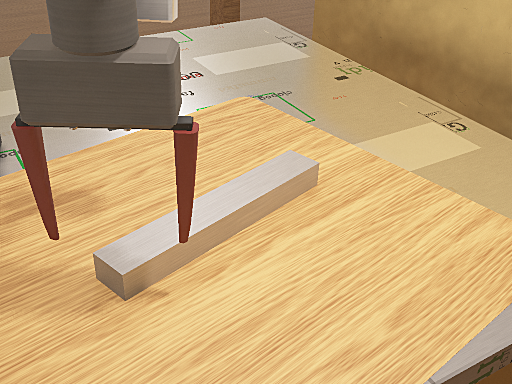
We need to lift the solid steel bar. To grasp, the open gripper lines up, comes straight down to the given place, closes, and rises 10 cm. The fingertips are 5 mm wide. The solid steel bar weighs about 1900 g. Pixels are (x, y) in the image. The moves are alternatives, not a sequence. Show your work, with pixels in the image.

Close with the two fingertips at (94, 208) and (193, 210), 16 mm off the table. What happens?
Way in: a finger hits the solid steel bar at (197, 201).
Answer: A finger hits the solid steel bar on the way in.

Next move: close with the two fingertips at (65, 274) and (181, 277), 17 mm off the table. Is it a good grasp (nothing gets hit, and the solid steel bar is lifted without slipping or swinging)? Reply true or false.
Way in: clear.
The fingers overlap it by 9 mm from their tips.
They meet a corner or a slope.
That's too steep for friction to hold.
Answer: false
